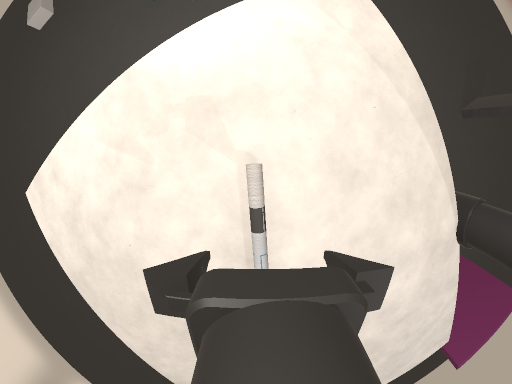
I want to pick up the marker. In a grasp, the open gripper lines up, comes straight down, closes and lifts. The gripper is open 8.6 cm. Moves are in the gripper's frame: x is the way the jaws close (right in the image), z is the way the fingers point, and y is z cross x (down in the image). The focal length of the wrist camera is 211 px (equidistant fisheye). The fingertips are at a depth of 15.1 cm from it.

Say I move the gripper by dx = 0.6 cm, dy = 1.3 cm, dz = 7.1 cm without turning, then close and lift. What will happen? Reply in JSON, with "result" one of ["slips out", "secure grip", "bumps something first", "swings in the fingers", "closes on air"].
{"result": "secure grip"}

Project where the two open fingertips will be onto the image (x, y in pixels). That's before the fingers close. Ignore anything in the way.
(229, 234) and (308, 234)
